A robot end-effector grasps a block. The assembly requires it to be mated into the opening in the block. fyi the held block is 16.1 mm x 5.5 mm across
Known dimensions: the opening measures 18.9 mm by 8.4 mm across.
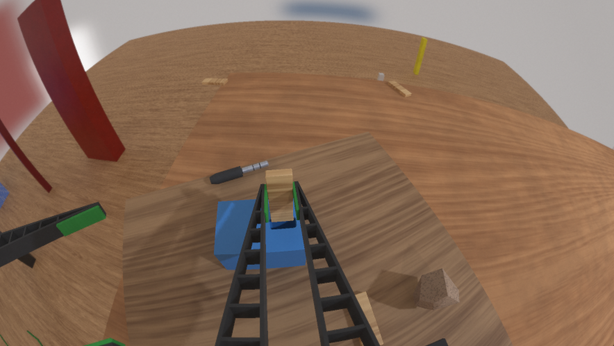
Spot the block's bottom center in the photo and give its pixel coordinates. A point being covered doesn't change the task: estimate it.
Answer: x=282, y=218
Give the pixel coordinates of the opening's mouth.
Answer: x=282, y=223
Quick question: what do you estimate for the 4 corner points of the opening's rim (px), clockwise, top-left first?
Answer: x=269, y=219, x=294, y=217, x=296, y=227, x=270, y=229
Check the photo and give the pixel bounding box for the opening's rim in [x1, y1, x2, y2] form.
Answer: [269, 217, 296, 229]
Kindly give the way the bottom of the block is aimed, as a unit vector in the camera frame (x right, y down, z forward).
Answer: [0.03, 0.76, 0.65]
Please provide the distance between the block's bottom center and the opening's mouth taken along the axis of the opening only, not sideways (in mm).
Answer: 0.5 mm
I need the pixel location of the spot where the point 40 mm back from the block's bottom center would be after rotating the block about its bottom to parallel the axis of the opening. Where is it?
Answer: x=279, y=186
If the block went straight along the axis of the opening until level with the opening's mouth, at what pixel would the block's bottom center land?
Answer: x=282, y=219
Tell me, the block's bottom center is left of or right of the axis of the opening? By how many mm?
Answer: left, 0.1 mm
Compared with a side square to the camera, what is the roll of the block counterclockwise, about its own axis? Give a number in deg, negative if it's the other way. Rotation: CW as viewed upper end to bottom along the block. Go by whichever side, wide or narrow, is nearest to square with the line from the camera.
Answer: 0
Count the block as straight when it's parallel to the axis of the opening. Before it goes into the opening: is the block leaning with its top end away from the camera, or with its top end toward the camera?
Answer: away
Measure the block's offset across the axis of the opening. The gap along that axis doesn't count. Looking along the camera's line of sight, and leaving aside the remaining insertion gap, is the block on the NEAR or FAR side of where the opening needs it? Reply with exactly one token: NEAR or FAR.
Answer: FAR
